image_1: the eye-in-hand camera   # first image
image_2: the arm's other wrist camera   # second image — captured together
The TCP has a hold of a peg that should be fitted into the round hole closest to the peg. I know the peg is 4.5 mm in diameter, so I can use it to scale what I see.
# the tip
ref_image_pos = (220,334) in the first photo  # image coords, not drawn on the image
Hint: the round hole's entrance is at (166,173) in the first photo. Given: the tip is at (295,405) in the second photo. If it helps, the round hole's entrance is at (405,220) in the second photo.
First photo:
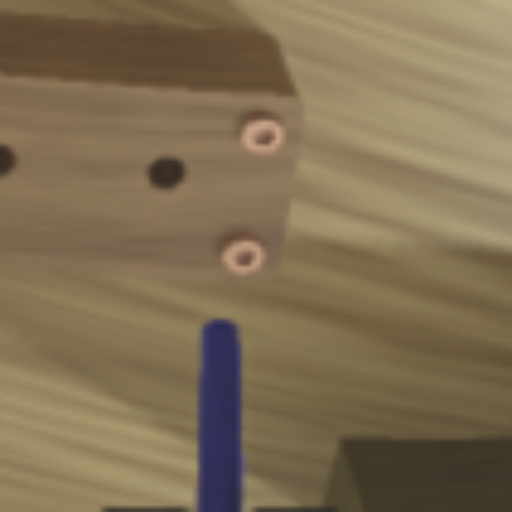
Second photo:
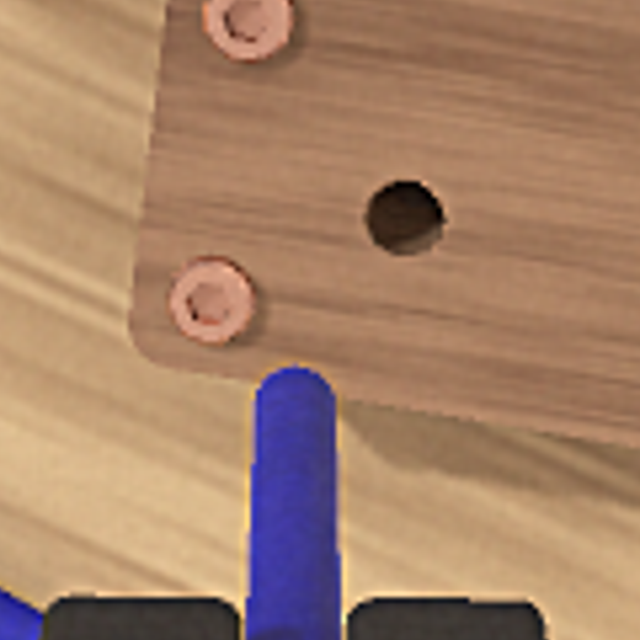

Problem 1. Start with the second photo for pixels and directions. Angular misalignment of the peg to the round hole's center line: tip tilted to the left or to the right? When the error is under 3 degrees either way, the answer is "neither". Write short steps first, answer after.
Tip at (295,405)
30 mm back along its center line: (293,631)
If it were straight, that would be at (212,607)
The difference has a component of 83.6 px to the right
At about 21.65 px/mm, that's 83.6 / 21.65 = 3.9 mm
Its rear end leans asin(3.9 / 30) = 7° that way, so its tip points to the left
Final answer: left

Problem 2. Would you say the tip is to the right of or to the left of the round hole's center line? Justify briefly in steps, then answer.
Tip at (295,405), round hole at (405,220)
Gap along the axis ≈ 39.3 mm
Pushed straight in, it lands at (370,218)
Its miss has a component of 32.5 px to the left
Scale that way ≈ 15.19 px/mm
Offset = 32.5 / 15.19 = 2.1 mm
Final answer: left

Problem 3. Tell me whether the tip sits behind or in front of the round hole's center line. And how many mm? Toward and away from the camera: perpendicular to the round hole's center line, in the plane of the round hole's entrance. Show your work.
The second photo: tip at (295,405), round hole at (405,220)
The first photo: tip at (220,334), round hole at (166,173)
Let g be the gap along the axis, d the offset away from the second photo's camera, and s the offset to the right in the second photo
s ≈ -2.1 mm
In the second photo it looks 11.5 mm out along the axis: 0.28 g + 0.96 d + 0.02 s = 11.5
In the first photo it looks 19.8 mm out along the axis: 0.5 g - 0.76 d - 0.41 s = 19.8
Solving: g = 38.9 mm, d = 0.7 mm
Final answer: behind, 0.7 mm
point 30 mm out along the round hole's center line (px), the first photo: (190,292)
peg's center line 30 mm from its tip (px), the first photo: (220,492)
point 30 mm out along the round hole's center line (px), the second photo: (355,356)
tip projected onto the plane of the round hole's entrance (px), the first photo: (183,172)

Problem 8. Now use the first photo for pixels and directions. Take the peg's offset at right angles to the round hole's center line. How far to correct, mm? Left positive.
2.2 mm

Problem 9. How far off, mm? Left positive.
-2.2 mm
